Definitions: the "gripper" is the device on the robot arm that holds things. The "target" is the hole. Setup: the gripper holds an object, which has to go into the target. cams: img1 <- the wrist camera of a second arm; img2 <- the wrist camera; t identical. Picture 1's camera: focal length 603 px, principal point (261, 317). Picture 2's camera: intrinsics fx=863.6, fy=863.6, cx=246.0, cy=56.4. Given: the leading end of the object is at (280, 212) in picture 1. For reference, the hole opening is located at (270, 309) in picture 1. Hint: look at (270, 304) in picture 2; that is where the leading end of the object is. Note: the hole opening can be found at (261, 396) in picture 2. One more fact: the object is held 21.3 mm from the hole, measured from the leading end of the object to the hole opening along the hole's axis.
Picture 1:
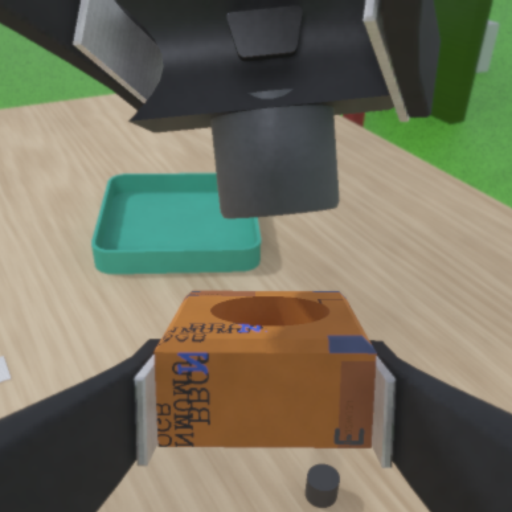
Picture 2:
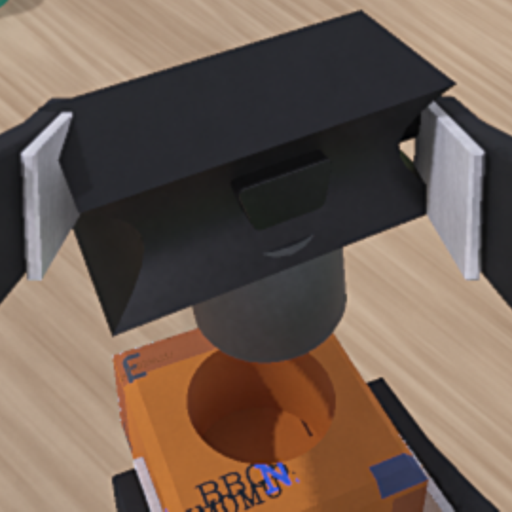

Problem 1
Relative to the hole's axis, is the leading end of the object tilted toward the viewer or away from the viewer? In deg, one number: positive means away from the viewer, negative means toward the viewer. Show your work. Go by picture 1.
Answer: Leading end at (280, 212)
30 mm back along its center line: (267, 63)
If it were straight, that would be at (282, 61)
The difference has a component of 1.0 px away from the viewer
At about 0.72 px/mm, that's 1.0 / 0.72 = 1.4 mm
Its tail end leans asin(1.4 / 30) = 3° that way, so its leading end points toward the viewer
Final answer: -3

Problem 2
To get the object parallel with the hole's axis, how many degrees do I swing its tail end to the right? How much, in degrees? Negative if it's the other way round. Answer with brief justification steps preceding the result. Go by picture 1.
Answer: Leading end at (280, 212)
30 mm back along its center line: (267, 63)
If it were straight, that would be at (282, 61)
The difference has a component of 14.6 px to the left
At about 4.95 px/mm, that's 14.6 / 4.95 = 2.9 mm
Its tail end leans asin(2.9 / 30) = 6° that way, so its leading end points to the right
Final answer: +6

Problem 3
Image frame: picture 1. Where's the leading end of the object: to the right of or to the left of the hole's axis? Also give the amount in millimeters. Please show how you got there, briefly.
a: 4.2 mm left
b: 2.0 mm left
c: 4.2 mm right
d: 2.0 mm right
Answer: Leading end at (280, 212), hole at (270, 309)
Gap along the axis ≈ 21.3 mm
Pushed straight in, it lands at (278, 308)
Its miss has a component of 8.9 px to the right
Scale that way ≈ 4.49 px/mm
Offset = 8.9 / 4.49 = 2.0 mm
Final answer: d
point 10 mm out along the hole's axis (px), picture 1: (270, 265)
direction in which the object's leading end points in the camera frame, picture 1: [0.09, 0.97, 0.22]
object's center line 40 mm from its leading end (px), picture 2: (242, 103)
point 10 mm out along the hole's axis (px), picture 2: (261, 358)
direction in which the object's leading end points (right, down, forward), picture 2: [0.11, 0.86, 0.50]
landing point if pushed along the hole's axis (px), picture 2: (269, 389)

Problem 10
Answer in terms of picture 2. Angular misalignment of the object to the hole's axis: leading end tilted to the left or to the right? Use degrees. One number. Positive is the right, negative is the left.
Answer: +6

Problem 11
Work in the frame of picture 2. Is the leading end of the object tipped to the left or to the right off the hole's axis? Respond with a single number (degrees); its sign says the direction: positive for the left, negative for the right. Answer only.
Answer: -6

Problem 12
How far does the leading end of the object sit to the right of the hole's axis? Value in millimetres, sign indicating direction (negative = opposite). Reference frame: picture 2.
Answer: +1.5

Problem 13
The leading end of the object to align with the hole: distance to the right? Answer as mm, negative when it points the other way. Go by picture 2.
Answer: -1.5
